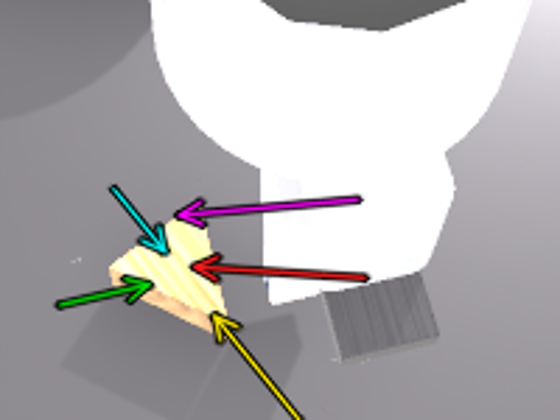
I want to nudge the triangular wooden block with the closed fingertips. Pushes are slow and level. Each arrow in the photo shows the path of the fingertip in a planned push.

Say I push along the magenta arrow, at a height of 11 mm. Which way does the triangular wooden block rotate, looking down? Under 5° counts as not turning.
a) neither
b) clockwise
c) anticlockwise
c
